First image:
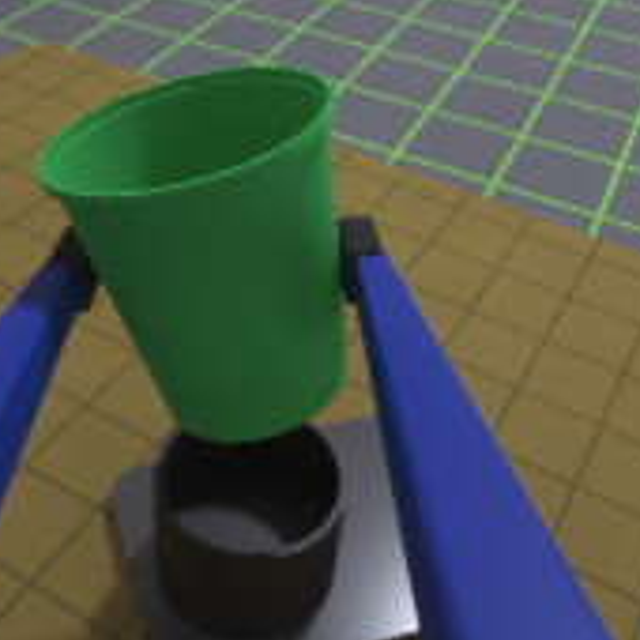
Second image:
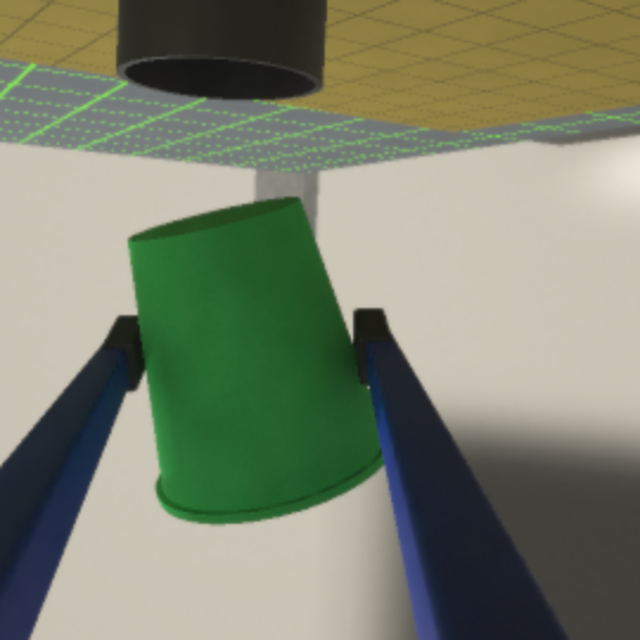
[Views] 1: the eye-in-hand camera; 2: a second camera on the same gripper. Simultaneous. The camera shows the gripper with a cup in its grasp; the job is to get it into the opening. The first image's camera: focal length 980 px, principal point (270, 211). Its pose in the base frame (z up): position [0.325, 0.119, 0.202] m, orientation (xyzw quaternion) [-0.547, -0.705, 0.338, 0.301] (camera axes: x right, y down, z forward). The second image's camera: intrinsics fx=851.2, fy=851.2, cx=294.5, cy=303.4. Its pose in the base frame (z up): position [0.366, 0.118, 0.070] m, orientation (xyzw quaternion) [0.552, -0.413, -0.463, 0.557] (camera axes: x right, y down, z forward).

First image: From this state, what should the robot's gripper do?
Swing the cup's tail end 16° to the right and 9° toward the viewer, pivoting on its tip. Shift the cup 1.0 mm toward the viewer. Then push it straight in.
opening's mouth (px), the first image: (250, 473)
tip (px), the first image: (257, 378)
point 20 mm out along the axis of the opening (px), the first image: (255, 408)
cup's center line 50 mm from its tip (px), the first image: (191, 149)
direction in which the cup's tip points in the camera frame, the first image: [0.22, 0.87, 0.44]
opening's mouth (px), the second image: (220, 81)
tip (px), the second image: (214, 218)
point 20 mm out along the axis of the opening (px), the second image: (215, 180)
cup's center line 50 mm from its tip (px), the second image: (270, 442)
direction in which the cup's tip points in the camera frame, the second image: [-0.22, -0.95, -0.21]
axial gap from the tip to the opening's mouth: 27.5 mm
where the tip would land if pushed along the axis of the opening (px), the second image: (220, 82)
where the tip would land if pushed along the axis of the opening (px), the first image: (251, 470)
